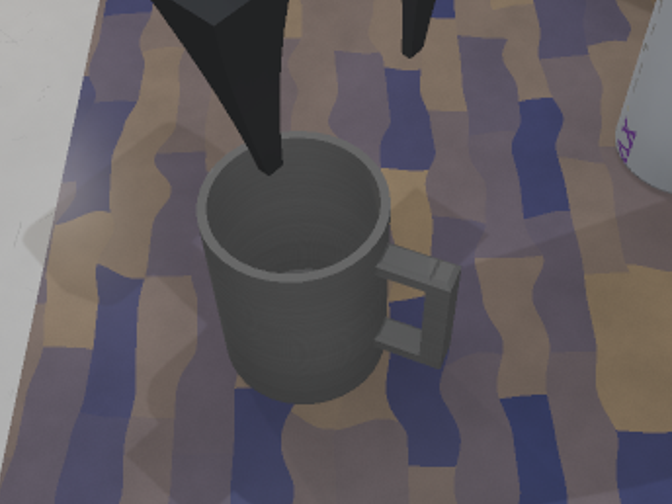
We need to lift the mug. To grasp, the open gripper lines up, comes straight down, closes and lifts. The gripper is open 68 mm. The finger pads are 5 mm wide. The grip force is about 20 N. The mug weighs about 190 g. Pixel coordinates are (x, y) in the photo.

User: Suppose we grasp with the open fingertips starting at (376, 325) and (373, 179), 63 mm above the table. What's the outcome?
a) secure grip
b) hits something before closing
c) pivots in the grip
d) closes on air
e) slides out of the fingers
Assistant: a
